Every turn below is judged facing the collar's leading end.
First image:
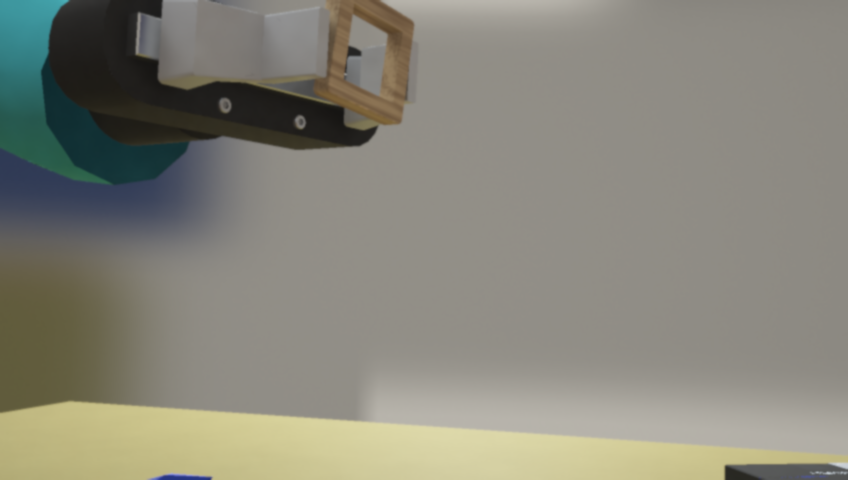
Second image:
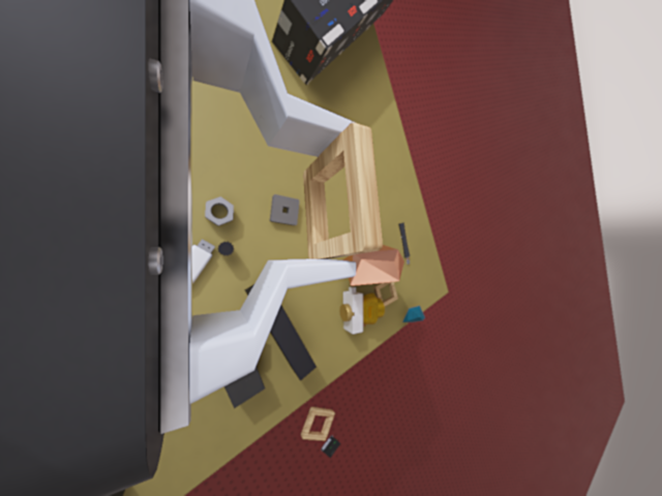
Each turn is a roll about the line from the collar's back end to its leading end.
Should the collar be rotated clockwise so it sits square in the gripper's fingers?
No
